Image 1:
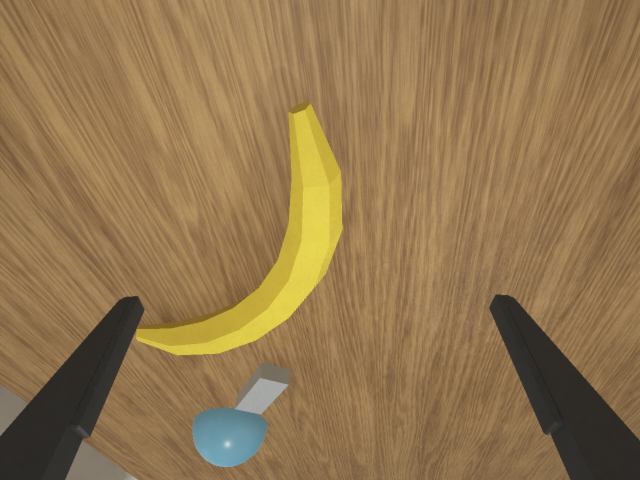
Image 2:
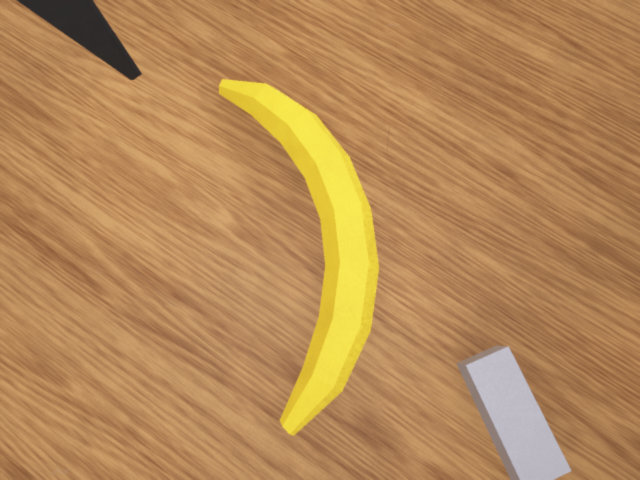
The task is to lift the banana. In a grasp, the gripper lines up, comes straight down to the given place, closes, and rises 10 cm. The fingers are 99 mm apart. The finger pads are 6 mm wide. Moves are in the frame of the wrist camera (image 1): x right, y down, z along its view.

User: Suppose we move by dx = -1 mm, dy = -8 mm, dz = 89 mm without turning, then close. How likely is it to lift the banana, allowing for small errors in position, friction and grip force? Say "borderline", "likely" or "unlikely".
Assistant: likely

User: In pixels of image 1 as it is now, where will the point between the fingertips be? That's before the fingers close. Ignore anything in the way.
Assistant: [316, 257]

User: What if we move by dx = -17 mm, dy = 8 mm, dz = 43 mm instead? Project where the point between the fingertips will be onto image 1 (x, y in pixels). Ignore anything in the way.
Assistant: [275, 302]

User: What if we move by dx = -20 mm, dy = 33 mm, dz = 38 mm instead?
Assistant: [266, 371]

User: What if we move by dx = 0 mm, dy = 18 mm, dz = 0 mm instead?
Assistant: [317, 366]

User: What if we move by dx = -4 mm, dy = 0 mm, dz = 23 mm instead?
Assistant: [306, 290]

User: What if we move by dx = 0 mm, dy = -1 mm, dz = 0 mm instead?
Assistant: [317, 297]

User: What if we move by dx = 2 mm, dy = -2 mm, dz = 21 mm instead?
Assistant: [324, 284]
